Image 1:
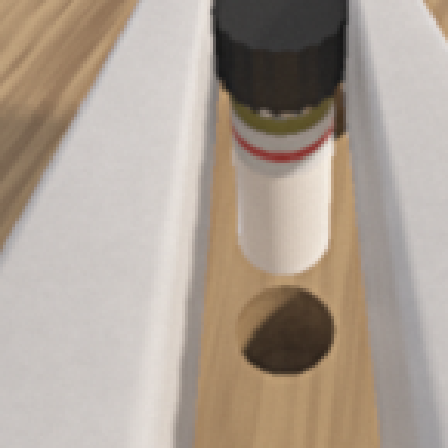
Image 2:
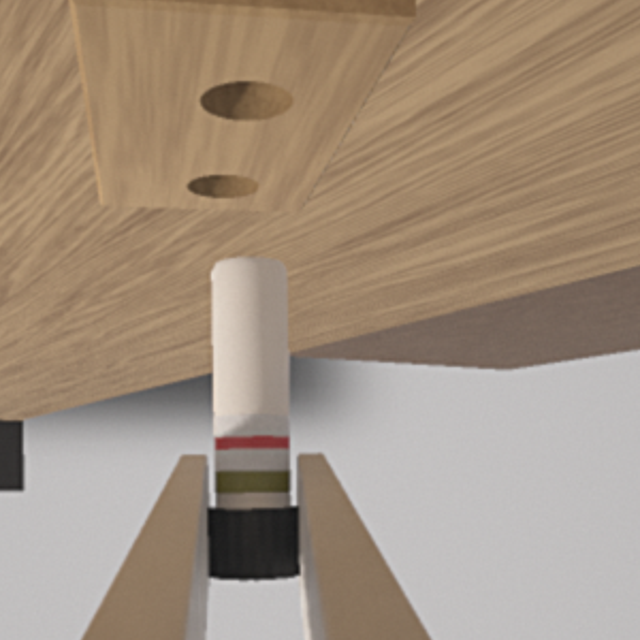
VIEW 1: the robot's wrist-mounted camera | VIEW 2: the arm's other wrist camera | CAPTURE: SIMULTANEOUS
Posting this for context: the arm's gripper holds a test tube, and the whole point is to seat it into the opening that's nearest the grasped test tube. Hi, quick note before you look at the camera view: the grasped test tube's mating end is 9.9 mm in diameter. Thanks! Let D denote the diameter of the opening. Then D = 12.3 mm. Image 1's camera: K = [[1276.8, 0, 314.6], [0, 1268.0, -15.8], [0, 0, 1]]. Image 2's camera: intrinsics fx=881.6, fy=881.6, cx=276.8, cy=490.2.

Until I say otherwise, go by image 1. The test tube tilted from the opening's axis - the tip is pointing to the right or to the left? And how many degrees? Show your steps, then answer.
Tip at [283, 239]
30 mm back along its center line: [281, 73]
If it were straight, that would be at [281, 73]
The difference has a component of 0.1 px to the left
At about 10.68 px/mm, that's 0.1 / 10.68 = 0.0 mm
Its back end leans asin(0.0 / 30) = 0° that way
So: 0°

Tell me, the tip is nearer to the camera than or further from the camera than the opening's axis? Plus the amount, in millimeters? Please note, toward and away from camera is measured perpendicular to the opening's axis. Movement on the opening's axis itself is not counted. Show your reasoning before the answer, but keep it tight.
Image 1: tip at [283, 239], opening at [285, 329]
Image 2: tip at [249, 265], opening at [246, 102]
Let g be the gap along the axis, d the offset away from image 1's camera, and s the offset to the right in image 1
s ≈ 0.0 mm
In image 1 it looks 9.8 mm out along the axis: 0.45 g + 0.89 d = 9.8
In image 2 it looks 19.6 mm out along the axis: 0.92 g + 0.39 d = 19.6
Solving: g = 21.2 mm, d = 0.3 mm
So: further, 0.3 mm
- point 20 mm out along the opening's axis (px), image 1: [283, 246]
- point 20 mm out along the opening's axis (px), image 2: [249, 256]
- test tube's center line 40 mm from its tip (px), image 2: [254, 569]
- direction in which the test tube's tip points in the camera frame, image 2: [-0.02, -1.00, -0.02]
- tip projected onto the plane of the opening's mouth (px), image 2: [246, 102]
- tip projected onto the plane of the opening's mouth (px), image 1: [285, 328]
